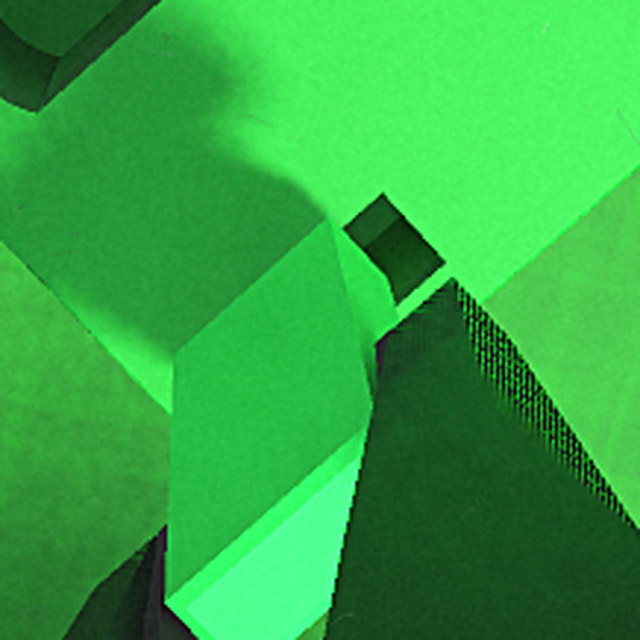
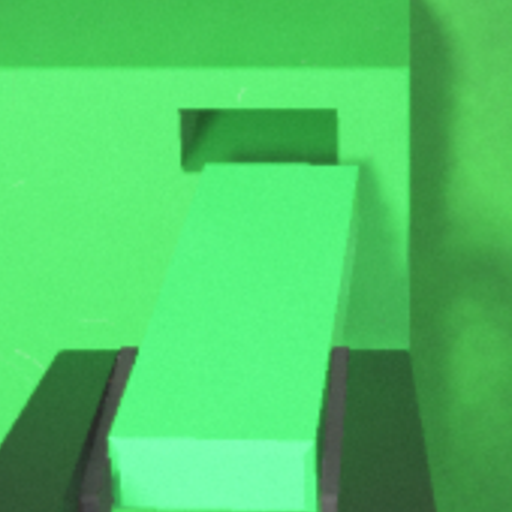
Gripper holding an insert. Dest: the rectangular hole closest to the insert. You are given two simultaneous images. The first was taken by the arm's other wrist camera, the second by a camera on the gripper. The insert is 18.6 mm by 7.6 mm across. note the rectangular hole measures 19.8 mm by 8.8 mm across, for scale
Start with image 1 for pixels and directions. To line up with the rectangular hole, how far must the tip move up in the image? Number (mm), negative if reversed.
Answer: 0
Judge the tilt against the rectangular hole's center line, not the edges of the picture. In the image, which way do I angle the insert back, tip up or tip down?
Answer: Tip up
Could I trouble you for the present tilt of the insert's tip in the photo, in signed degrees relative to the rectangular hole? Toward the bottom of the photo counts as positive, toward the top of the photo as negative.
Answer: +2°
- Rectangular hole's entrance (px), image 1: (333, 298)
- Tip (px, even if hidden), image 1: (279, 314)
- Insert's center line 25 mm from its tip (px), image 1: (288, 389)
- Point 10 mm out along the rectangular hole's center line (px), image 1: (336, 328)
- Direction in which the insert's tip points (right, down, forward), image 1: [-0.03, -0.20, 0.98]
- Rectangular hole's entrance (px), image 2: (259, 140)
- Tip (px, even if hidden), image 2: (283, 190)
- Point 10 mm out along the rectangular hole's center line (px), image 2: (253, 171)
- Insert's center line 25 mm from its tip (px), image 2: (261, 281)
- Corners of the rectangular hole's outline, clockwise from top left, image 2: (178, 107), (337, 107), (339, 173), (181, 173)
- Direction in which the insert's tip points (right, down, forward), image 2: [0.04, -0.42, 0.91]
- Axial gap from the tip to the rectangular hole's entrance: 7 mm
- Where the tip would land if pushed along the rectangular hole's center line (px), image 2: (286, 167)
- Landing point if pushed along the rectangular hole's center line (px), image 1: (279, 293)
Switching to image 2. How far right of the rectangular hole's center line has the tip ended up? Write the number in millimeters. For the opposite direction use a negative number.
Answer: +4
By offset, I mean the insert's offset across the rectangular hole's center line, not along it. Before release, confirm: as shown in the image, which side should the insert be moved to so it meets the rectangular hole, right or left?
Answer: Left
